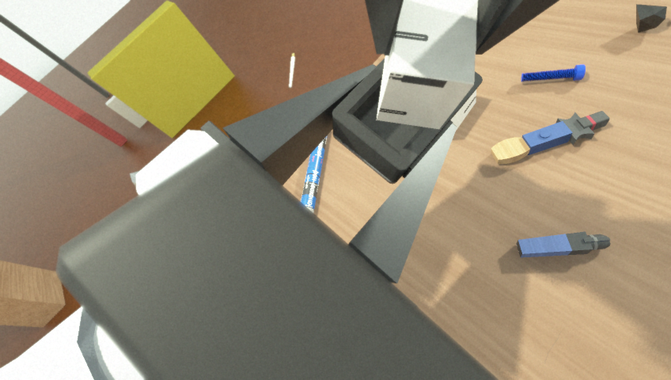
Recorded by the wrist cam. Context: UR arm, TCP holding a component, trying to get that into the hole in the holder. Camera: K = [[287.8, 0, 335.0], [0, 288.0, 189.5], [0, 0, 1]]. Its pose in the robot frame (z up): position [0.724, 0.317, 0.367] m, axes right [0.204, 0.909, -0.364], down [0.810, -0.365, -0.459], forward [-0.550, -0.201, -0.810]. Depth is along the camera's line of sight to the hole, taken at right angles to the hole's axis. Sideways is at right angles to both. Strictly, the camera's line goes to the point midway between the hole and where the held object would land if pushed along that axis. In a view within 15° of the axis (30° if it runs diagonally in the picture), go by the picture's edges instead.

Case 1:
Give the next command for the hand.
Twist the component 32.4° clockwise, as seen from its rear end. Shift the component 1.8 mm right and 2.1 mm towards the camera. Then push it straight in.
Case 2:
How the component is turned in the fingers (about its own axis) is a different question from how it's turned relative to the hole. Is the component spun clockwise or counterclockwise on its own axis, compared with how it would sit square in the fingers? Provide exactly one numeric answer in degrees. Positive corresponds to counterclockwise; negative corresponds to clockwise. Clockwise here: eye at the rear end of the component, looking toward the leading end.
-8.9
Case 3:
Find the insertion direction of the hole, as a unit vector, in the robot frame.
[-0.34, -0.28, -0.90]
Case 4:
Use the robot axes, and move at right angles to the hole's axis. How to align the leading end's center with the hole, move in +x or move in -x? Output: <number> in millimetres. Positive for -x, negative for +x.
-2.5
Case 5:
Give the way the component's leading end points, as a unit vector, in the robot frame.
[-0.34, -0.28, -0.90]
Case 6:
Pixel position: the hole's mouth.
(408, 95)
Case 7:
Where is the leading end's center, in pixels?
(412, 77)
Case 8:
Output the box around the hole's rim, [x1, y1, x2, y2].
[352, 45, 463, 150]
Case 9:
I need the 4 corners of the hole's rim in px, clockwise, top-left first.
(416, 45), (463, 79), (400, 150), (352, 112)
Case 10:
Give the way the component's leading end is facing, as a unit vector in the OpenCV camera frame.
[0.00, 0.24, 0.97]
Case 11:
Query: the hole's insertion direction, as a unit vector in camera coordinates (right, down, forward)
[0.00, 0.24, 0.97]
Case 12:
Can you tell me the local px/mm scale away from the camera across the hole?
1.8
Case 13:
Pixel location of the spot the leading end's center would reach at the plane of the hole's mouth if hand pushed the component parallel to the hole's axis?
(407, 90)
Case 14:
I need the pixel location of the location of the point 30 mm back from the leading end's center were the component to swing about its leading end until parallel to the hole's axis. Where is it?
(434, 24)
